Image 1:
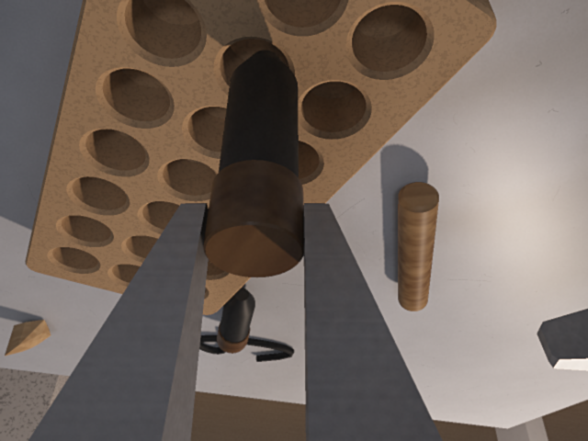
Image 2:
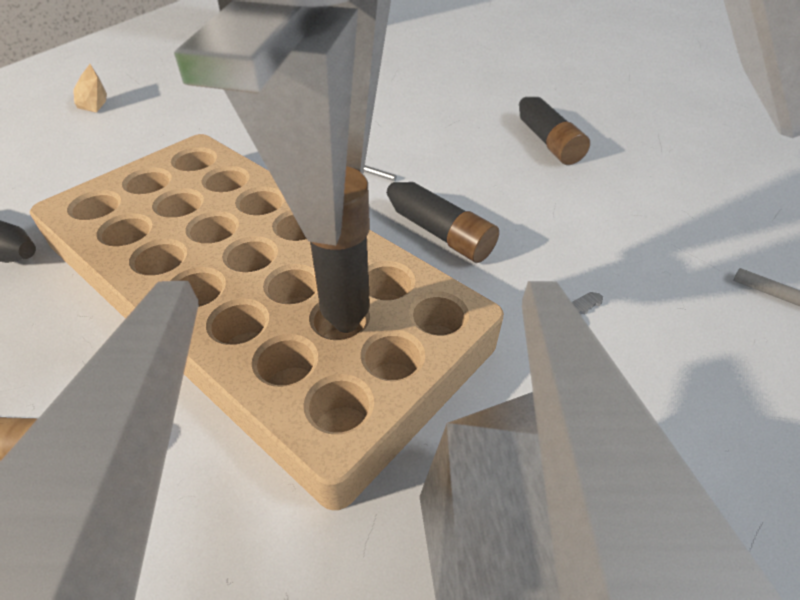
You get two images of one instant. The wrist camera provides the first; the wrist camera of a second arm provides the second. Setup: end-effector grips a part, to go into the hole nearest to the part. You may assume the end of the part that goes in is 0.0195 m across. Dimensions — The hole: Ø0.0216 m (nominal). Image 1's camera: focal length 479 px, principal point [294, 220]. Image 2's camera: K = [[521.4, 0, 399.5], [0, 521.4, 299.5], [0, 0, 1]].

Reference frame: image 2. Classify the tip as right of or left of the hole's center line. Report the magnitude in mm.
Right, 2.6 mm
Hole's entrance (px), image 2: [339, 316]
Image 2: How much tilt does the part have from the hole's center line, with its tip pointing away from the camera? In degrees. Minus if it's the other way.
1.4
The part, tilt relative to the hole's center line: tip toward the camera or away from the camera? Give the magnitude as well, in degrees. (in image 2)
Away, 1.4°
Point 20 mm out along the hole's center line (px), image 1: [249, 116]
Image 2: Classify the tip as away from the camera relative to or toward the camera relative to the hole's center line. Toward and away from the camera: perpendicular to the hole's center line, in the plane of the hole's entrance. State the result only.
Toward
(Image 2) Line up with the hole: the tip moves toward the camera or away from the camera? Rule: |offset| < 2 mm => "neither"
Away
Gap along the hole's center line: 0.3 mm
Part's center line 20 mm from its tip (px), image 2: [343, 290]
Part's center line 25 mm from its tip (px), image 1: [262, 118]
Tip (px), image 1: [265, 62]
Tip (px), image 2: [346, 324]
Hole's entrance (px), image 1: [254, 73]
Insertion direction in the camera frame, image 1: [0.03, -0.80, 0.60]
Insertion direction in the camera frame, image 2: [-0.02, 0.69, 0.73]
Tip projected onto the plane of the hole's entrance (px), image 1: [265, 62]
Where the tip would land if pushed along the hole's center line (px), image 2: [346, 324]
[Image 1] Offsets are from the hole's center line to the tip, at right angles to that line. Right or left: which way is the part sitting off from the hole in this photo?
right
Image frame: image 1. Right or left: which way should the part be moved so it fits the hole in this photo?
left
